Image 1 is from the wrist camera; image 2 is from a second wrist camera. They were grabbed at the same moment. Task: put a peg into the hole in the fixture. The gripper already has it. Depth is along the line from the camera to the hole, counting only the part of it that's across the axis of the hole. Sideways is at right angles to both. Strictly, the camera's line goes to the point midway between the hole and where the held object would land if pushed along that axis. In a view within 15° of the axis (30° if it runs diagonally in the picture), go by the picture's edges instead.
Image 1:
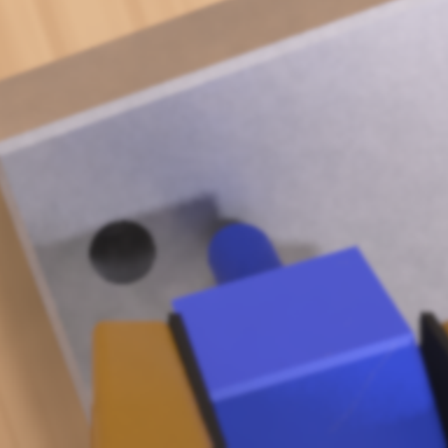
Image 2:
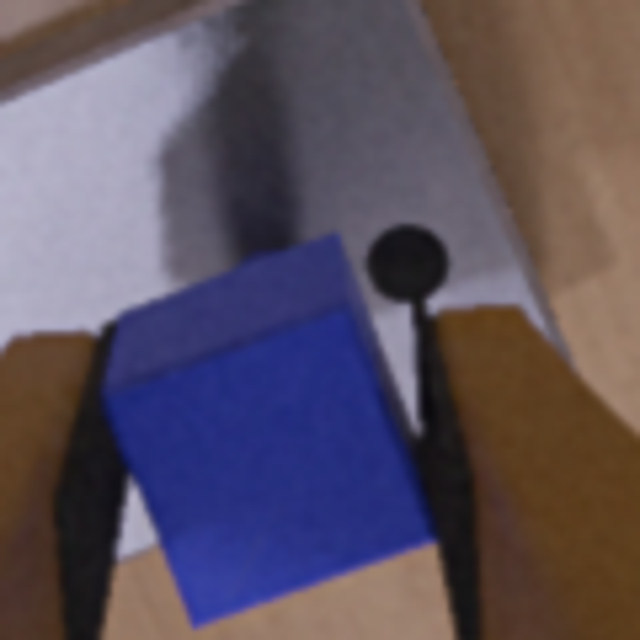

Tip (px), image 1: [239, 253]
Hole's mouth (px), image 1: [122, 252]
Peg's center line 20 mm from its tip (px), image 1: [282, 344]
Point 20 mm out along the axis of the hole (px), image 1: [152, 336]
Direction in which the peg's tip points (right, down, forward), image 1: [0.00, -0.17, 0.99]
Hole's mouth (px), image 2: [407, 264]
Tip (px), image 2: [269, 288]
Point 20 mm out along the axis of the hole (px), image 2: [422, 344]
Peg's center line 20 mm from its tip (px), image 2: [269, 366]
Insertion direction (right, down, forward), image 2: [0.04, -0.17, 0.99]
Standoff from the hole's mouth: 2.3 mm
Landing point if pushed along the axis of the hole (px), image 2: [269, 280]
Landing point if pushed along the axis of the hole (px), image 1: [235, 245]

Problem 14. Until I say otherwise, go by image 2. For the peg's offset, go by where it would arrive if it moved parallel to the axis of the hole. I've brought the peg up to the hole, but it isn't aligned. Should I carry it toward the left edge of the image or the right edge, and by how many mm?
The right edge, 10.4 mm

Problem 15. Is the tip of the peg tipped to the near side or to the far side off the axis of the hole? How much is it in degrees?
1° to the far side

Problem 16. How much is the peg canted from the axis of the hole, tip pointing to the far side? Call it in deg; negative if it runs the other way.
1

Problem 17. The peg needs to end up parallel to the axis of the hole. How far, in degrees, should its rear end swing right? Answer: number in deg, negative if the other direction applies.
-1

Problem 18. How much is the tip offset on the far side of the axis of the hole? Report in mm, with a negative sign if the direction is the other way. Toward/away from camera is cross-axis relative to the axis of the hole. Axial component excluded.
0.5

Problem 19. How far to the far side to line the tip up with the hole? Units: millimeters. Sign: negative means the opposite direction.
-0.5
